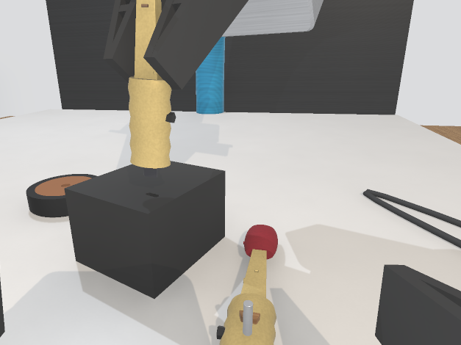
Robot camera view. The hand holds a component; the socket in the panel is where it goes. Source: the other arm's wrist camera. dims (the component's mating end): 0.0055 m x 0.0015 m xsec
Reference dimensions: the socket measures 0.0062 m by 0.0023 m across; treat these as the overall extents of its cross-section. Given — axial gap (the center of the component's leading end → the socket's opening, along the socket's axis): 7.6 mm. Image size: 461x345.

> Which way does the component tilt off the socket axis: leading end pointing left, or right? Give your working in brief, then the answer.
Leading end at [150, 176]
50 mm back along its center line: [149, 32]
If it were straight, that would be at [140, 32]
The difference has a component of 8.9 px right
At about 3.13 px/mm, that's 8.9 / 3.13 = 2.8 mm
Its upper end leans asin(2.8 / 50) = 3° that way, so its leading end points left
Answer: Left

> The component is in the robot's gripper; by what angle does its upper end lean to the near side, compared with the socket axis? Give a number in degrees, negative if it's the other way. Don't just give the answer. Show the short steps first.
If it were straight, the component would be seen about 71° from end-on
It's seen about 68° from end-on
Its upper end leans 71 - 68 = 3° to the near side, so its leading end points to the far side
Answer: 3

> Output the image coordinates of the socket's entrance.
[152, 194]

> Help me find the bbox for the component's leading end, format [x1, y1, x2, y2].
[143, 174, 157, 178]

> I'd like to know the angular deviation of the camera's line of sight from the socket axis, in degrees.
68

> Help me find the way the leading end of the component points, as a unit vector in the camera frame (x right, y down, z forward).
[-0.05, 0.94, 0.34]

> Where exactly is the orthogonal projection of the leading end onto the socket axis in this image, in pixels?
[151, 176]

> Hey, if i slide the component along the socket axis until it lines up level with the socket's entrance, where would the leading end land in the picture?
[151, 195]
